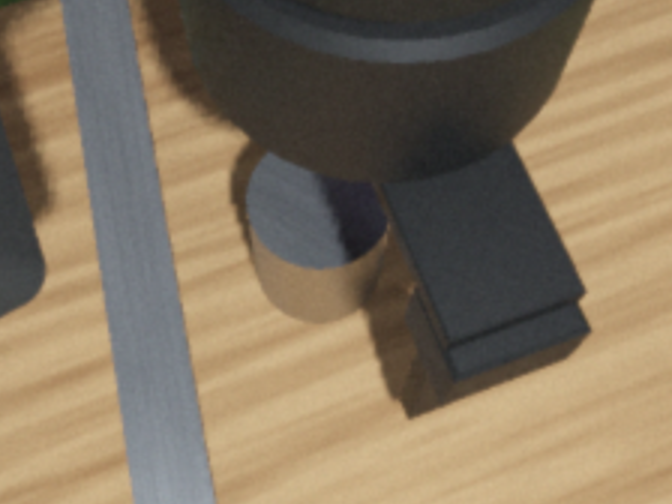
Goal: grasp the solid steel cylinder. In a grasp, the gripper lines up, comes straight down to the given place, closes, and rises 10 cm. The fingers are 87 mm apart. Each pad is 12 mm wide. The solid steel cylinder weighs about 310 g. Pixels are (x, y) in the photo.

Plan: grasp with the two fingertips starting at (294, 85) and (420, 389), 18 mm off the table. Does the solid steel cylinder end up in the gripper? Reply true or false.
true
